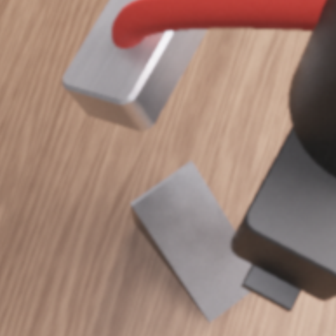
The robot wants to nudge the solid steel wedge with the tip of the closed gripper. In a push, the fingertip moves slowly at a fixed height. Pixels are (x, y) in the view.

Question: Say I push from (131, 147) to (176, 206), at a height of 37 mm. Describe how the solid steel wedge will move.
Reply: It slides along with almost no turn.
